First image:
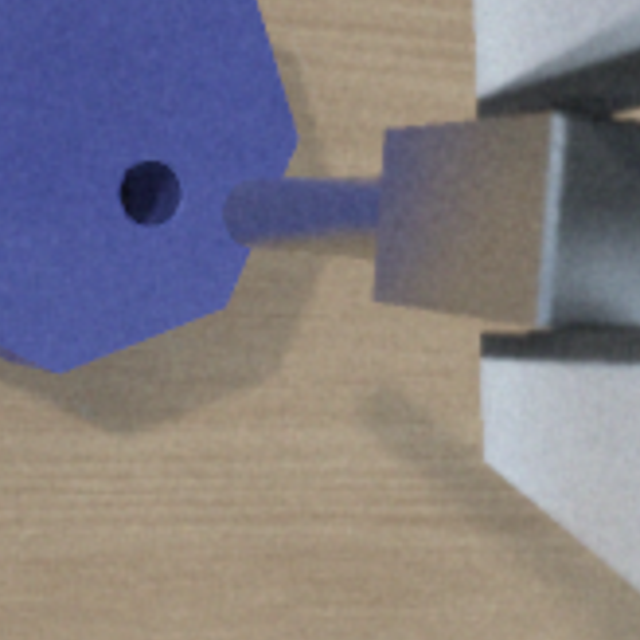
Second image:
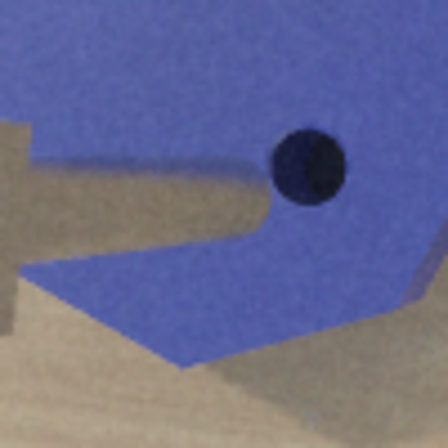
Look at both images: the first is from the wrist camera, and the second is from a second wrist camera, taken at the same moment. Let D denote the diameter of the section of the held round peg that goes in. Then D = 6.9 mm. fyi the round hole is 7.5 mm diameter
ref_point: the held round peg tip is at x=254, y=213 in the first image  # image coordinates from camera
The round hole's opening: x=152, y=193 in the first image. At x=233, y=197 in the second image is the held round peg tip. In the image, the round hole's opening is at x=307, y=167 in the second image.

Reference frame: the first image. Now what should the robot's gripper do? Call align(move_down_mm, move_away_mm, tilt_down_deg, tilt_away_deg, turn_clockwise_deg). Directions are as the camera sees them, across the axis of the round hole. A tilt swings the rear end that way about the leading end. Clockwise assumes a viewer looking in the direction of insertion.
align(-2.5, 0.4, -1, 7, 0)
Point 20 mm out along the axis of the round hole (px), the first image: x=222, y=189
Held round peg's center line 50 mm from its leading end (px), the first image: x=456, y=220
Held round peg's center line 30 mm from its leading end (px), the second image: x=75, y=206
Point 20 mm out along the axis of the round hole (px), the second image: x=261, y=166
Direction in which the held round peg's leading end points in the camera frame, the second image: [0.20, -0.09, 0.98]
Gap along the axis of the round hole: 0.029 m
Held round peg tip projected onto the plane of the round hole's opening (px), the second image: x=303, y=194
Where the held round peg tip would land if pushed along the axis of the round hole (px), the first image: x=150, y=216

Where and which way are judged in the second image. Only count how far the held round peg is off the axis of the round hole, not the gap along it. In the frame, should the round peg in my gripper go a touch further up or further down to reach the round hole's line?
up

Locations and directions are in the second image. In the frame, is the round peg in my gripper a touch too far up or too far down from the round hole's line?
down
